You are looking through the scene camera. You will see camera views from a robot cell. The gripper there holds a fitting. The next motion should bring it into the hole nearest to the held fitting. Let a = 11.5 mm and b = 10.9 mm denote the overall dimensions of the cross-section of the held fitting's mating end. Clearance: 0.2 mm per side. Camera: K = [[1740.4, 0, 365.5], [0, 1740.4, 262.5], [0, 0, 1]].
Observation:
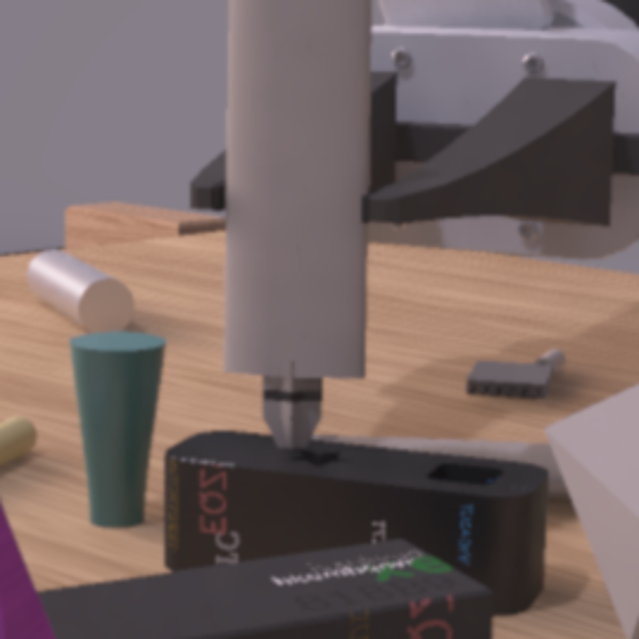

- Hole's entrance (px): x=319, y=457
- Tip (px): x=292, y=446
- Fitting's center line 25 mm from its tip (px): x=294, y=316
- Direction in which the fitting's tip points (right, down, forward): [-0.02, 1.00, 0.01]
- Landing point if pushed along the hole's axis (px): x=292, y=449

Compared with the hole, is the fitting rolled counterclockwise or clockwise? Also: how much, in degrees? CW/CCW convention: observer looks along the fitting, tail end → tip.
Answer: 2° clockwise

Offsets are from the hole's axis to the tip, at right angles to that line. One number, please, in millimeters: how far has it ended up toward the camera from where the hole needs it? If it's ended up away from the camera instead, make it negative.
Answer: -6 mm

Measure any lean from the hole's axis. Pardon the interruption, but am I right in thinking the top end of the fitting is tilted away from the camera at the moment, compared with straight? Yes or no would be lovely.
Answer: Yes

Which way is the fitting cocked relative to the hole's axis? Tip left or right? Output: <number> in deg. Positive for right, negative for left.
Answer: 0
